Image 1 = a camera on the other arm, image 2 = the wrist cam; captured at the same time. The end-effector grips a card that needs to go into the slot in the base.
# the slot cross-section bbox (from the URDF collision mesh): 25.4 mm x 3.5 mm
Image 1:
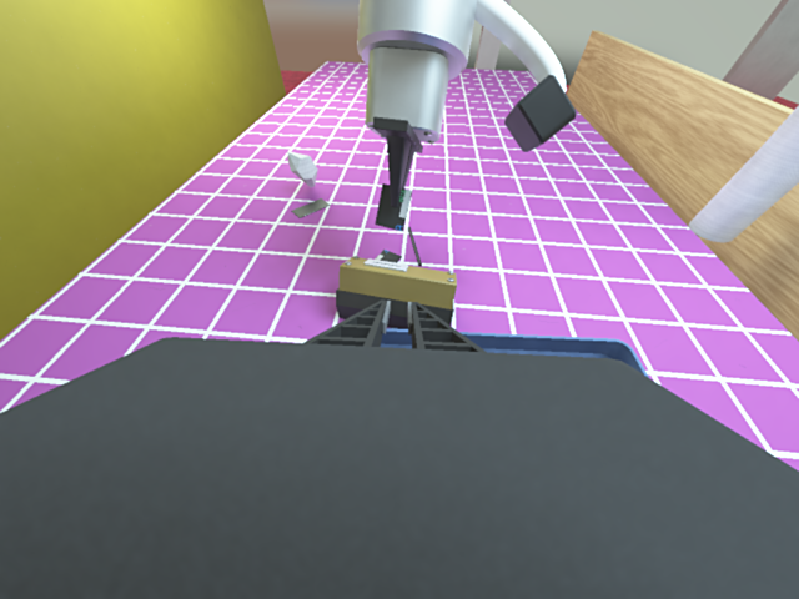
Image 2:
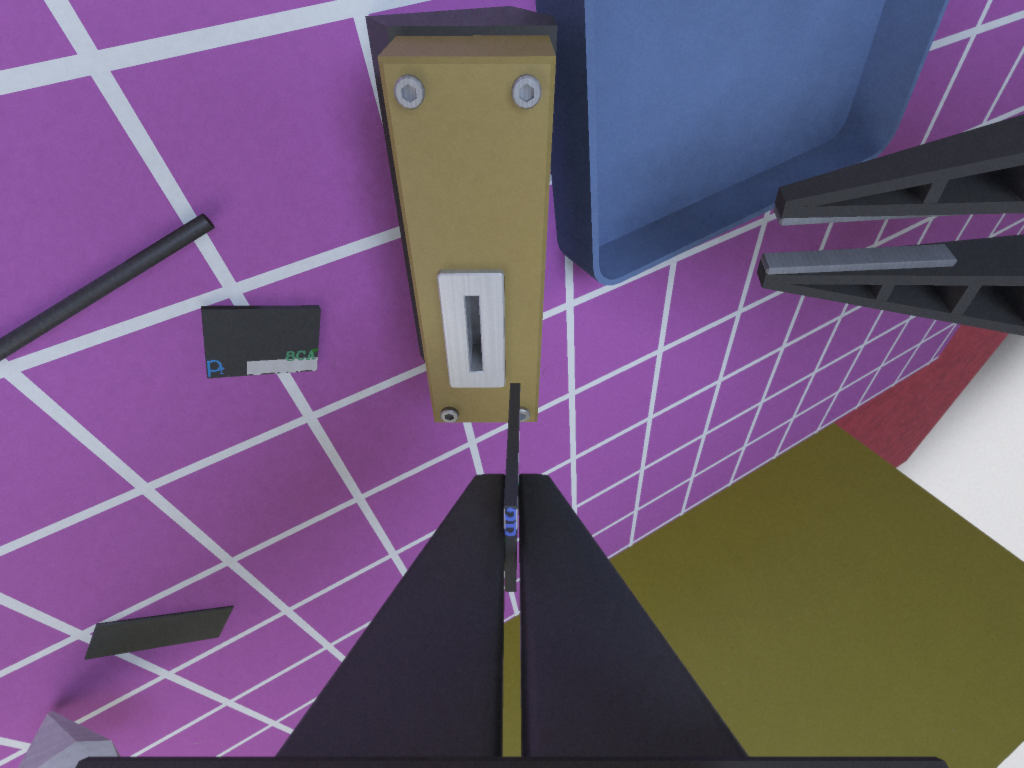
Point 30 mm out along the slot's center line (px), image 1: x=390, y=230
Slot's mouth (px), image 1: x=386, y=263
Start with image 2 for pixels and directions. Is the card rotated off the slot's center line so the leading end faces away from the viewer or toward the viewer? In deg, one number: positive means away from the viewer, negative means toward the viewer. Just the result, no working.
6
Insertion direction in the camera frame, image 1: [-0.12, 0.91, 0.39]
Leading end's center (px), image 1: x=388, y=228
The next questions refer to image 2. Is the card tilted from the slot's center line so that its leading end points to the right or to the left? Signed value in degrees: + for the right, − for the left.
2
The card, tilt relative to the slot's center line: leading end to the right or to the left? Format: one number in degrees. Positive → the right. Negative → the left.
2
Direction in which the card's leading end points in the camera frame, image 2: [0.03, -0.60, 0.80]
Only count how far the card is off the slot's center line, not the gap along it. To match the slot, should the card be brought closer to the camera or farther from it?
Farther
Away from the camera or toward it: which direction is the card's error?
Toward the camera.
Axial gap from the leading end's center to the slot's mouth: 33.2 mm
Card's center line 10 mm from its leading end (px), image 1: x=391, y=215
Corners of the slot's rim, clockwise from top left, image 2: x=464, y=296, x=478, y=296, x=482, y=372, x=470, y=372
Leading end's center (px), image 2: x=514, y=426
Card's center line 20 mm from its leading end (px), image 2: x=512, y=497
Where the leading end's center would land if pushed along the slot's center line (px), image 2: x=513, y=333
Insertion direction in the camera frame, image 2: [-0.01, -0.68, 0.73]
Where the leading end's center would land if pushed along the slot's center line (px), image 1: x=385, y=267
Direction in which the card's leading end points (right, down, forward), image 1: [-0.22, 0.90, 0.36]
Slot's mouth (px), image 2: x=474, y=336
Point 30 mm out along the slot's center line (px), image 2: x=468, y=418
